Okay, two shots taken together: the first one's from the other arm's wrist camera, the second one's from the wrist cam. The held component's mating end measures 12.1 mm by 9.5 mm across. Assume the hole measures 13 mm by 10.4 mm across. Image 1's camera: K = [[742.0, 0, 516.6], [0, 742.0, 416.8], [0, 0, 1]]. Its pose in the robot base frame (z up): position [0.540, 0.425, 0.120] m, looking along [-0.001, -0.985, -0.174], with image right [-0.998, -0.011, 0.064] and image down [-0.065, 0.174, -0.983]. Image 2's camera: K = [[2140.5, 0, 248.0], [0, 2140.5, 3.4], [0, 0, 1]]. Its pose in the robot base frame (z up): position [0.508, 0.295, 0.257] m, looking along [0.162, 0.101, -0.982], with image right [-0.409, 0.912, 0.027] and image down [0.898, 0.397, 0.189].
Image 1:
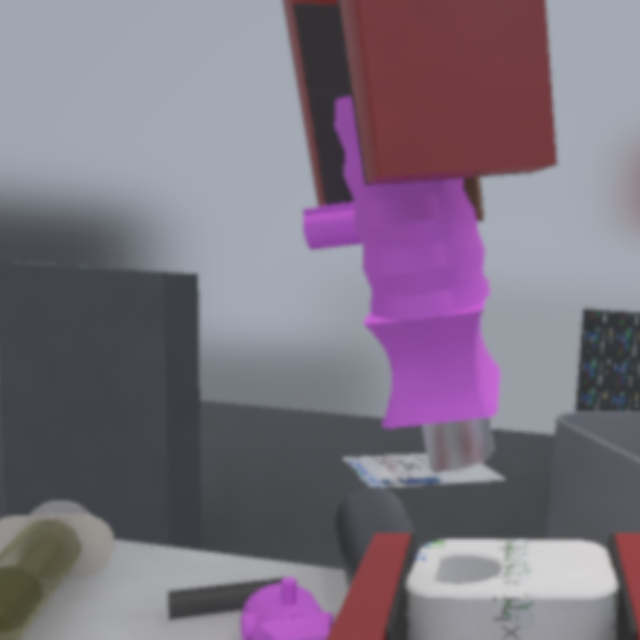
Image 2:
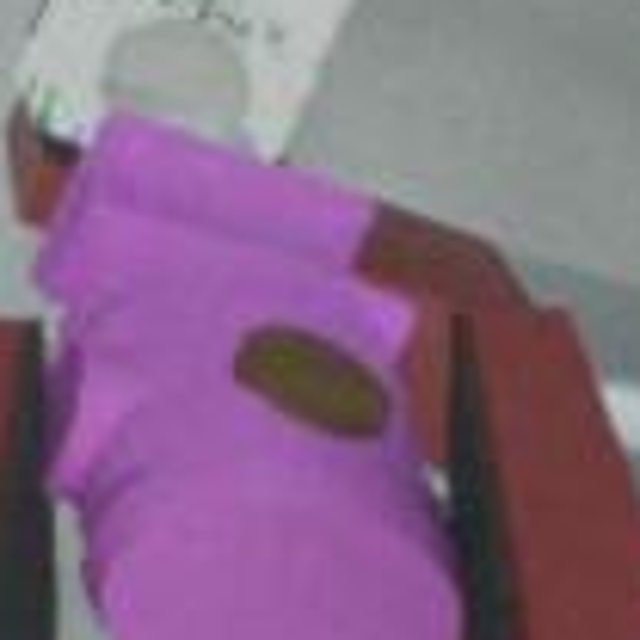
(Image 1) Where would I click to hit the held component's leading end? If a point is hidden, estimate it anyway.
x=455, y=455

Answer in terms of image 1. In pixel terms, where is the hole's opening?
x=461, y=567

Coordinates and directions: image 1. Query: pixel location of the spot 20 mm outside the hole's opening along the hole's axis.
x=459, y=446

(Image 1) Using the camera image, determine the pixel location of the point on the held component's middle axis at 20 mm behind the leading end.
x=435, y=330

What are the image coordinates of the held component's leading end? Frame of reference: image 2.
x=188, y=176

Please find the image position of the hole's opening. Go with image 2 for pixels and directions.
x=173, y=91

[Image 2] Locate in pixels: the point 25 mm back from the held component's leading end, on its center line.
x=227, y=356

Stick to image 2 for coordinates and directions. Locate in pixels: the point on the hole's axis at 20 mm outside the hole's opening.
x=165, y=164

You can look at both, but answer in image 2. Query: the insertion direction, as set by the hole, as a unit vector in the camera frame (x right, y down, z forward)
[0.00, -0.24, 0.97]

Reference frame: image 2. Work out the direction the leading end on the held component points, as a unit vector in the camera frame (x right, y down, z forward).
[-0.13, -0.41, 0.90]

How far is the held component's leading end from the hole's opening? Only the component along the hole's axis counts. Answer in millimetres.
19.1 mm

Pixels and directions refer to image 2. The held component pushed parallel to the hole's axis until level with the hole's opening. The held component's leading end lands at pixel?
x=193, y=106

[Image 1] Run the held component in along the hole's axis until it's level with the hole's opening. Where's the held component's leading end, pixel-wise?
x=457, y=572

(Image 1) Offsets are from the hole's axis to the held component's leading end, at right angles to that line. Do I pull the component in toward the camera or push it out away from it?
Push it out away from the camera, 2.1 mm.

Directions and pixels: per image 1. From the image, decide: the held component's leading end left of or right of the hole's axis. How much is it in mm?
left, 0.7 mm

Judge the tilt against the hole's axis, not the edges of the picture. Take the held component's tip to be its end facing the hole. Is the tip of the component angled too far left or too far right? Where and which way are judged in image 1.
Too far right

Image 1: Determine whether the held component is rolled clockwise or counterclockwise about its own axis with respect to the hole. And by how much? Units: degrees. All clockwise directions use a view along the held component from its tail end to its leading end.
0 degrees

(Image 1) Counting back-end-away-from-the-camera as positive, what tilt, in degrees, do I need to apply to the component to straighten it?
11 degrees

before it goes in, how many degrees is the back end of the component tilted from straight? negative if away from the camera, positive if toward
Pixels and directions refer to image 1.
+11°

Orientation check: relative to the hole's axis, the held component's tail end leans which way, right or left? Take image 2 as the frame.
right

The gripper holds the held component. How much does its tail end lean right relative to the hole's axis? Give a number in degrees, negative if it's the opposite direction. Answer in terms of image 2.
8

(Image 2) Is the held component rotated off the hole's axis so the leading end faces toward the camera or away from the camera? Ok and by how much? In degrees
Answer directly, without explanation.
toward, 10 degrees

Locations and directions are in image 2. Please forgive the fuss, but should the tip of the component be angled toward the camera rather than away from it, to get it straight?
No
